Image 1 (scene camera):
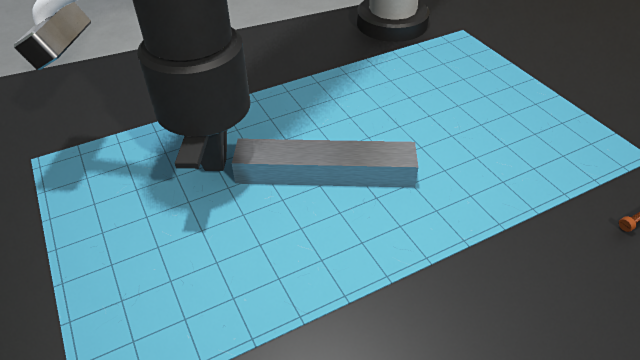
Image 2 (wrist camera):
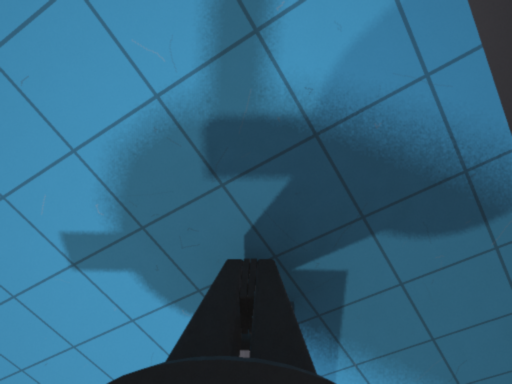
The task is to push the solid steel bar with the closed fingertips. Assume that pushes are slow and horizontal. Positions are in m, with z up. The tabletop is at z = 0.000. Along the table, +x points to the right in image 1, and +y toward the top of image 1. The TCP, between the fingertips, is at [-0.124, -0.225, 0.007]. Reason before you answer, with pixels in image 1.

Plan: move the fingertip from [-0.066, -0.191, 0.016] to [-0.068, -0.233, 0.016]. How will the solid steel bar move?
Center of mass: [325, 162]
Path: [282, 131] to [277, 162]
Looking along the push, its line passes 0.042 m right of the center of mass.
Pushing on the right turns it counterclockwise.
Answer: It slides, and turns counterclockwise by about 20° (seen from above).
